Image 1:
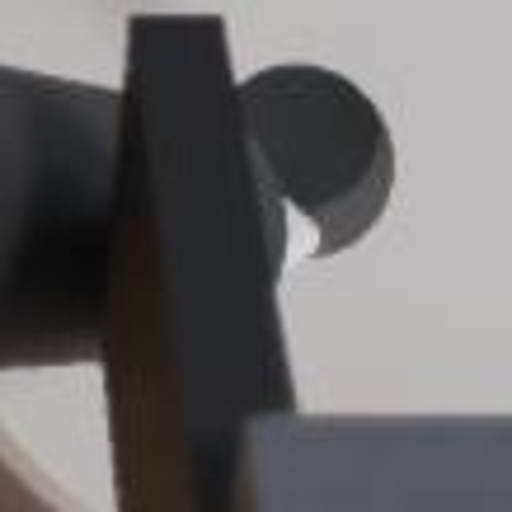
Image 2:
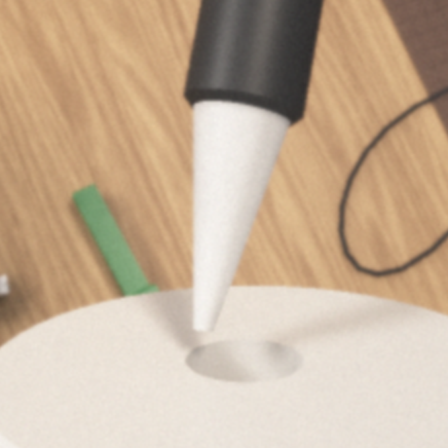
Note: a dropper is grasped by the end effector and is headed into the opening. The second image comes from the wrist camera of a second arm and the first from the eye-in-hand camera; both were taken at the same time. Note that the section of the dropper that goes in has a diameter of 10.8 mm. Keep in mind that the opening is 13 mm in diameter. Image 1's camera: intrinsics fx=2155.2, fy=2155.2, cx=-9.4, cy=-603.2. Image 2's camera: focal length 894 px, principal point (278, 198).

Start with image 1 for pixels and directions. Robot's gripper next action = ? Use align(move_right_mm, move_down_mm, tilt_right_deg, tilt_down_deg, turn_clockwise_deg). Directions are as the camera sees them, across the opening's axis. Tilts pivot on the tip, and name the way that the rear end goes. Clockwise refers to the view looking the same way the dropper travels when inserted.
align(-0.1, -4.5, 17, 9, 0)
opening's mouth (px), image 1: (300, 160)
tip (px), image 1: (304, 236)
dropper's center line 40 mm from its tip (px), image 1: (73, 220)
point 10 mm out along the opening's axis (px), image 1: (301, 180)
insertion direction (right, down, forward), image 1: [0.13, 0.21, 0.97]
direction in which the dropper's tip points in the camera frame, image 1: [0.42, 0.35, 0.84]
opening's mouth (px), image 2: (244, 359)
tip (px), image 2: (203, 330)
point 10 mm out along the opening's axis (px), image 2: (246, 270)
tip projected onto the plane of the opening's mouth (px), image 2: (203, 359)
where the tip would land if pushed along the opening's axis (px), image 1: (303, 228)
